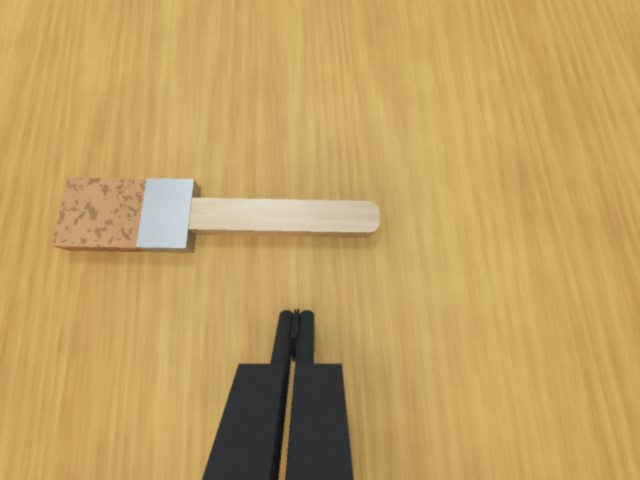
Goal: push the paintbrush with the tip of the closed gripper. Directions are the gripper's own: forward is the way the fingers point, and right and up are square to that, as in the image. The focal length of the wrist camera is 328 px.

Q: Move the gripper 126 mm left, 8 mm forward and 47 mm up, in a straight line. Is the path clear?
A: Yes
